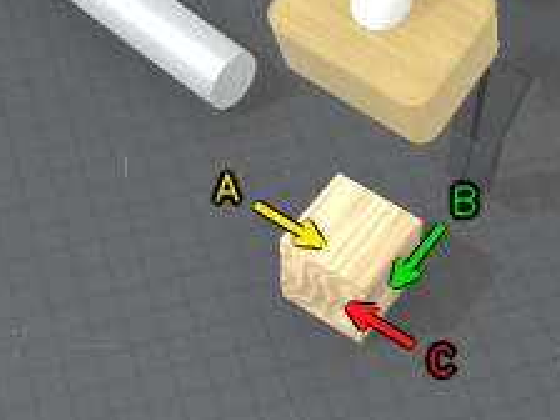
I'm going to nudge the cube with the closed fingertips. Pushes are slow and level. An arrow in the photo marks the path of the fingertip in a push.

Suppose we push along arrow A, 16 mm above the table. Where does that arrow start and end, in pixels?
From (258, 206) to (319, 242)

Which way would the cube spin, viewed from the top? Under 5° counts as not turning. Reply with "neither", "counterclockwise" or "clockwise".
neither
